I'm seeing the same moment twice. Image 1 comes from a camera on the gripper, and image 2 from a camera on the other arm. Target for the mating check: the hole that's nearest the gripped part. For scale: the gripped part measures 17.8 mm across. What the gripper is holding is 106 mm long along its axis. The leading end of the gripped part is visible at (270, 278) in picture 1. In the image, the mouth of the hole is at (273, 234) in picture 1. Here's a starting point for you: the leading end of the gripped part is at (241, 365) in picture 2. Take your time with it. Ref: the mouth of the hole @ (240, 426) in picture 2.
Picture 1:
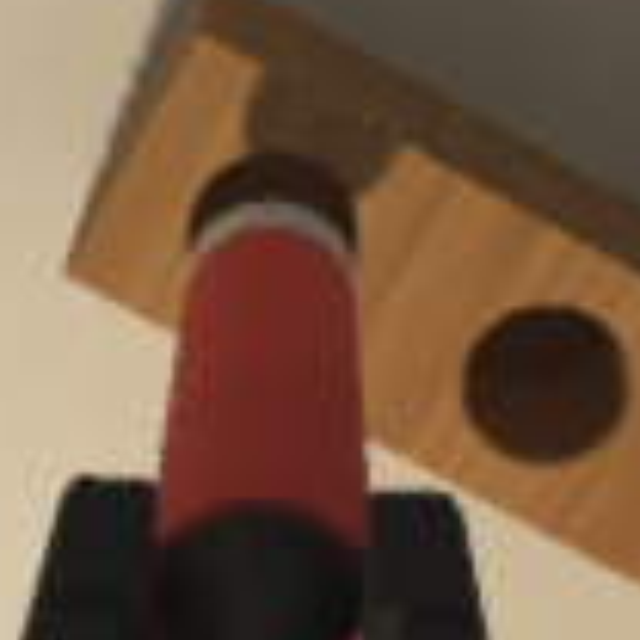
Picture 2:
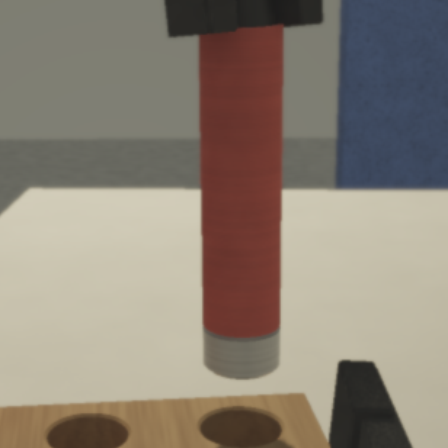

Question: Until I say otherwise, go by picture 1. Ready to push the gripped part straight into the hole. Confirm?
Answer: Yes. It's lined up and straight, so slide it straight in.
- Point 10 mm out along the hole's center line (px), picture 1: (272, 262)
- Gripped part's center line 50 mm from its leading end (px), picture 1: (263, 462)
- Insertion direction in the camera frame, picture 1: [0.06, -0.28, 0.96]
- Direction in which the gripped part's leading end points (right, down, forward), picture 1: [0.06, -0.28, 0.96]
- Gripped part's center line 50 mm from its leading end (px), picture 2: (240, 153)
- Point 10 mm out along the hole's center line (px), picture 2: (240, 387)
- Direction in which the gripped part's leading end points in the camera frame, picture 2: [0.04, 0.96, 0.28]
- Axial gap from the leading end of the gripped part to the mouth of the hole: 15.6 mm
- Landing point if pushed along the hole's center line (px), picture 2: (241, 425)
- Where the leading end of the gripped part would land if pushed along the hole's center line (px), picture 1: (272, 234)
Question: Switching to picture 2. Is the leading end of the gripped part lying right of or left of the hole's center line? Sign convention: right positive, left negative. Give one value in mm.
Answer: 0.2
